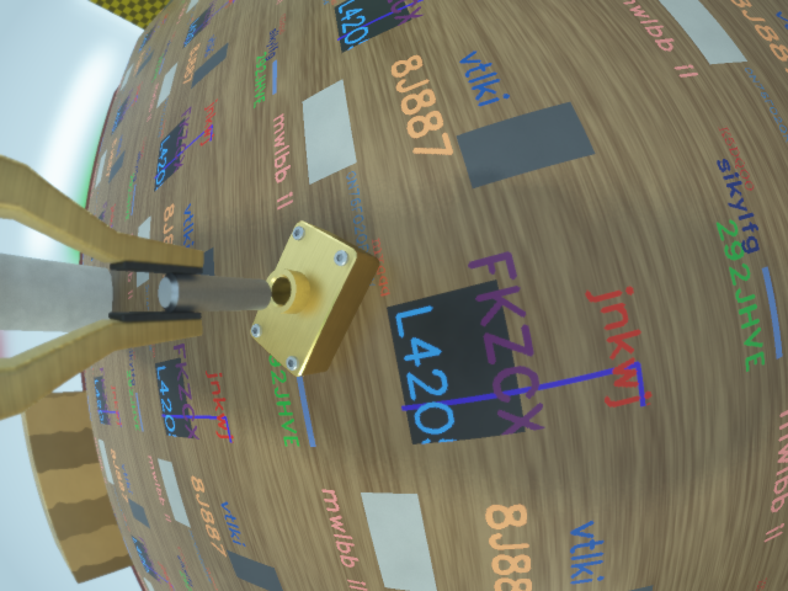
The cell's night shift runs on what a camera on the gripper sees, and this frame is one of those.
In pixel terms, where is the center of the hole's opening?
(279, 290)

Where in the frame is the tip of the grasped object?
(262, 294)

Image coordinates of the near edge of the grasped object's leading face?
(271, 295)

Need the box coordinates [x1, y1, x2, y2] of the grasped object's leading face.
[255, 283, 271, 306]

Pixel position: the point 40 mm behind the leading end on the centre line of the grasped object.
(165, 292)

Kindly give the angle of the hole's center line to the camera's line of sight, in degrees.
44°

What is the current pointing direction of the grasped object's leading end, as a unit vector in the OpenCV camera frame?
[0.38, 0.01, 0.92]

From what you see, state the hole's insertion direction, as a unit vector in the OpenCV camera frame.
[0.42, 0.08, 0.90]

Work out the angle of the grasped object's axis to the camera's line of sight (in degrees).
44°

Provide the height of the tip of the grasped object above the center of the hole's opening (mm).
18.4 mm

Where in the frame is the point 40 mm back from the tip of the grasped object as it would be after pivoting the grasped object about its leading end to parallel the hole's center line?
(163, 283)

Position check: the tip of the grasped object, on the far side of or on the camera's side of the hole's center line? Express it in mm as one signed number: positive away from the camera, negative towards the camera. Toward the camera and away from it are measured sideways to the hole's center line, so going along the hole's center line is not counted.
-9.9

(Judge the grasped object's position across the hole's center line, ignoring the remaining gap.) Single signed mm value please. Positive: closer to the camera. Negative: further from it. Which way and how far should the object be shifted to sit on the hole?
-9.9

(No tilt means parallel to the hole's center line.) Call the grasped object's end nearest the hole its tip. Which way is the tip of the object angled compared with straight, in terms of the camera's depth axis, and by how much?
Away from the camera, 3°

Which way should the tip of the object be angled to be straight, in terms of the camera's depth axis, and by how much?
Toward the camera, 3°
